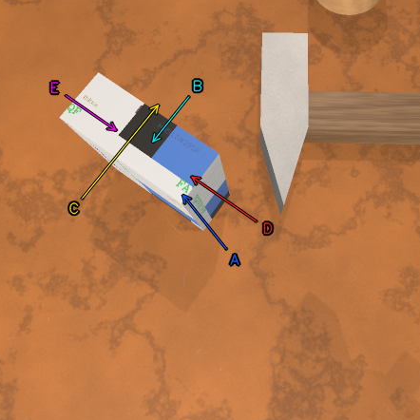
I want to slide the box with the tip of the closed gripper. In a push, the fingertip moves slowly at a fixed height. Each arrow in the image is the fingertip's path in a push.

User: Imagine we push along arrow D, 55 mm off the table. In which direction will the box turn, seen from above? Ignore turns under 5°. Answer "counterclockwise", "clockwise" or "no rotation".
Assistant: no rotation
